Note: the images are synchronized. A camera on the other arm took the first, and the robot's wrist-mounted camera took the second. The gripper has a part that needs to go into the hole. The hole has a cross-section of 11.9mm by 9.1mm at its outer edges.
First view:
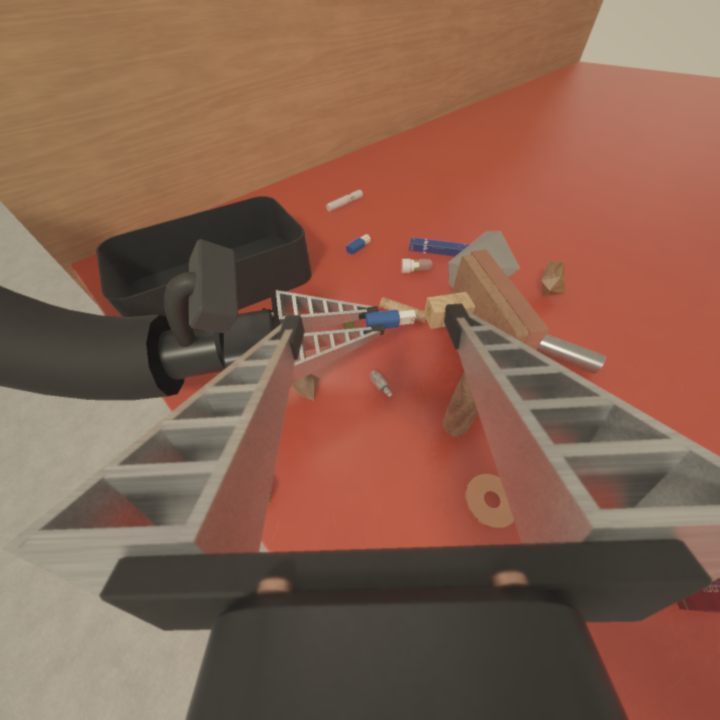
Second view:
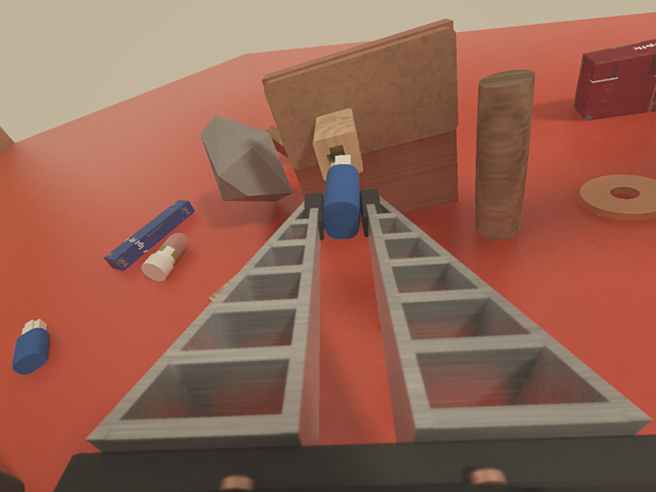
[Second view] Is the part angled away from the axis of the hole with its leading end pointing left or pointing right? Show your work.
Leading end at [343, 167]
30 mm back along its center line: [342, 200]
If it were straight, that would be at [345, 200]
The difference has a component of 3.1 px left
At about 2.58 px/mm, that's 3.1 / 2.58 = 1.2 mm
Its tail end leans asin(1.2 / 30) = 2° that way, so its leading end points right
So: right
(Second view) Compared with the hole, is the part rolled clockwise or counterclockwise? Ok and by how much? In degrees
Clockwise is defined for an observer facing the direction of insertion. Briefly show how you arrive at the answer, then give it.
Across its leading end, its midline runs from [334, 167] to [353, 166]
Matched to the hole, that would run from [334, 169] to [353, 165]
So it's rolled about 11° clockwise
So: clockwise, 11°
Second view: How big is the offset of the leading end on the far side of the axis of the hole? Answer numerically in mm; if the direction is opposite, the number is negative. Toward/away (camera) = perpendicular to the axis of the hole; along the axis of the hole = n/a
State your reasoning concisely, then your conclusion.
The second view: leading end at [343, 167], hole at [338, 157]
The first view: leading end at [414, 316], hole at [429, 313]
Let g be the gap along the axis, d the offset away from the second view's camera, and s the offset to the right in the second view
s ≈ 2.2 mm
In the second view it looks 4.4 mm out along the axis: 0.4 g + 0.92 d - 0.01 s = 4.4
In the first view it looks 13.9 mm out along the axis: 0.94 g + 0.28 d - 0.18 s = 13.9
Solving: g = 15.8 mm, d = -2.1 mm
So: -2.1
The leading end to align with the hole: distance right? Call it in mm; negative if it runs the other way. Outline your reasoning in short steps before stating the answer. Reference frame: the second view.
Leading end at [343, 167], hole at [338, 157]
Gap along the axis ≈ 15.8 mm
Pushed straight in, it lands at [342, 153]
Its miss has a component of 4.4 px right
Scale that way ≈ 2.0 px/mm
Offset = 4.4 / 2.0 = 2.2 mm
So: -2.2
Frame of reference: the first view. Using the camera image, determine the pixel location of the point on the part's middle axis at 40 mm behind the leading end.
[371, 321]
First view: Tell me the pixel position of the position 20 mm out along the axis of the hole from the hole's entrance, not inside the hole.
[408, 316]
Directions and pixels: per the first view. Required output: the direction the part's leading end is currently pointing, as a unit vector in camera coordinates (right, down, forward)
[0.99, -0.13, 0.09]
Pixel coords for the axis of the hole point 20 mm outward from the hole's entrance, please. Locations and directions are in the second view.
[339, 175]
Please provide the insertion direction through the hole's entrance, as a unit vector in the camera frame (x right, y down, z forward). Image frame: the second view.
[0.01, -0.62, 0.78]
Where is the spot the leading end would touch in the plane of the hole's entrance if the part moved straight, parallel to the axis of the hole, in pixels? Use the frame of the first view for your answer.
[430, 314]
